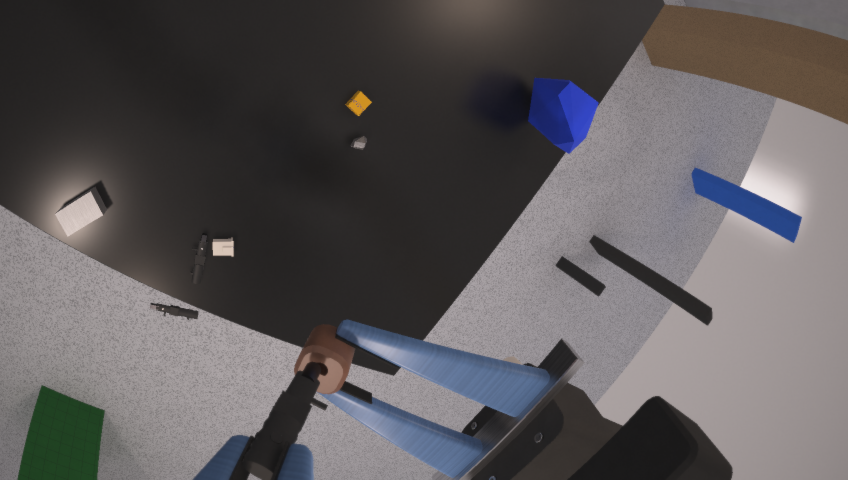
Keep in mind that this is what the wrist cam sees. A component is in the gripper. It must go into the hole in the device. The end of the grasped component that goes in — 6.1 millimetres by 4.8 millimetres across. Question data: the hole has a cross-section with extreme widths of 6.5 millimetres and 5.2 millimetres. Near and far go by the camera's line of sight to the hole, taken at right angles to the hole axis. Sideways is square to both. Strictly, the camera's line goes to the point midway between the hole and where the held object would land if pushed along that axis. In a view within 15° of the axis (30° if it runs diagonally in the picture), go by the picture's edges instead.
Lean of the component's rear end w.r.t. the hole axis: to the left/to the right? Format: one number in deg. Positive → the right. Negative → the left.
-3
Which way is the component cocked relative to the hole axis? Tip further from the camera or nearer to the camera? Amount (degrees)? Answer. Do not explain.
further, 2°
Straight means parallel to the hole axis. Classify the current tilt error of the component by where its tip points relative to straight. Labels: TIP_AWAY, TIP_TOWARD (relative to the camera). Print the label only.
TIP_AWAY
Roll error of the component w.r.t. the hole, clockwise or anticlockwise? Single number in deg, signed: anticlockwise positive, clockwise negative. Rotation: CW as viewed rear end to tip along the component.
-1
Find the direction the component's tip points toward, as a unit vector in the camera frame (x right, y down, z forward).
[0.01, -0.21, 0.98]
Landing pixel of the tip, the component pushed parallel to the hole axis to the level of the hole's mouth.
[315, 364]
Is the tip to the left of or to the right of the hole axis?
left
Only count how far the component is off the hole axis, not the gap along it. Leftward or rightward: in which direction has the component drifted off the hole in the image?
Leftward
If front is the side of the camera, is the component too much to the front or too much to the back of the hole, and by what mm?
Too much to the front, 1 mm.
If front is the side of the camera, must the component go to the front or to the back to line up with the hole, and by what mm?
To the back, 1 mm.
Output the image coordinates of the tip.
[313, 368]
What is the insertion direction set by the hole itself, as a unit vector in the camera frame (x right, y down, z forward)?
[-0.02, -0.25, 0.97]
